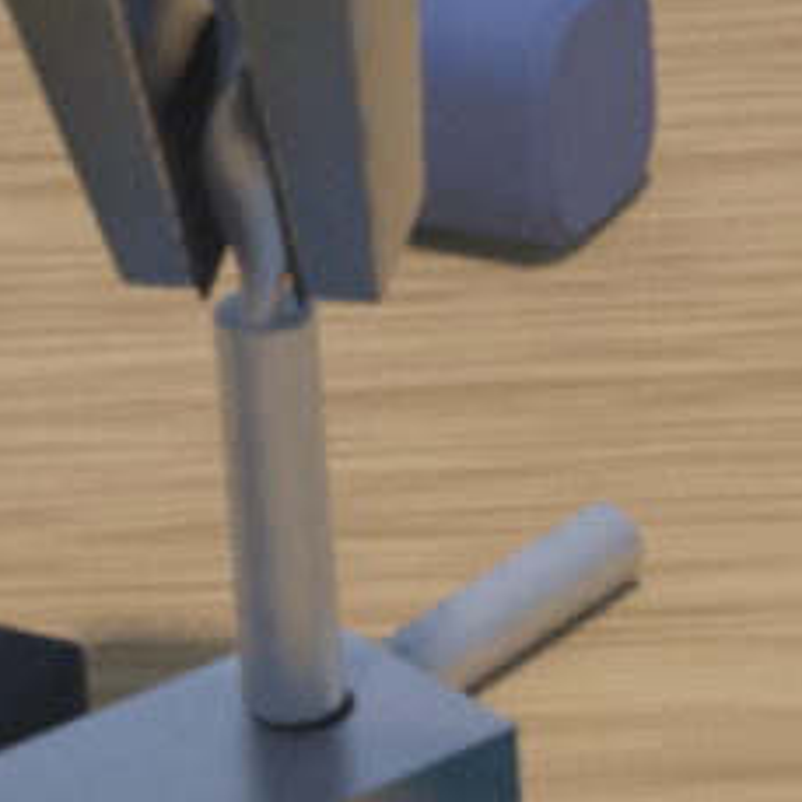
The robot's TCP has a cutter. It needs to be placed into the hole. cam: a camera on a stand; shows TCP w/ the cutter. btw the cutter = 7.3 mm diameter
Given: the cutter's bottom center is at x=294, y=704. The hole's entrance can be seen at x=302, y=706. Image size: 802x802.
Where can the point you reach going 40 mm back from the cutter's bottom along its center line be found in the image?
x=255, y=187
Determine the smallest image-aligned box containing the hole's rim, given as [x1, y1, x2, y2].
[248, 679, 356, 733]
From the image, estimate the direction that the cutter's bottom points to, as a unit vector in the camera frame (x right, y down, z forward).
[0.07, 0.95, 0.30]
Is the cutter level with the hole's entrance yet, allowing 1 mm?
yes
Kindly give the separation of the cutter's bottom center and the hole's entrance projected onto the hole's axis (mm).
0.2 mm
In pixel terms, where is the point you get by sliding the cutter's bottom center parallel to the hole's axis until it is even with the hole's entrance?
x=294, y=706
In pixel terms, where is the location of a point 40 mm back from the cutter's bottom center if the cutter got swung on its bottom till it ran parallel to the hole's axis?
x=257, y=187
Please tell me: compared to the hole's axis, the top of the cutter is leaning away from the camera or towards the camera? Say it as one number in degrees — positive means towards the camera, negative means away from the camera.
0
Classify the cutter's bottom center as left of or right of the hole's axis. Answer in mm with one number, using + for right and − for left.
-0.6
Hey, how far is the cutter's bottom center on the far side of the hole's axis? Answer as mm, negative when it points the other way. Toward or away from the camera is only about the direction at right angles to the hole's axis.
0.0
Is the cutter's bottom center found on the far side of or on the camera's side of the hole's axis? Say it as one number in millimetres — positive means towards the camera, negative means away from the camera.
0.0
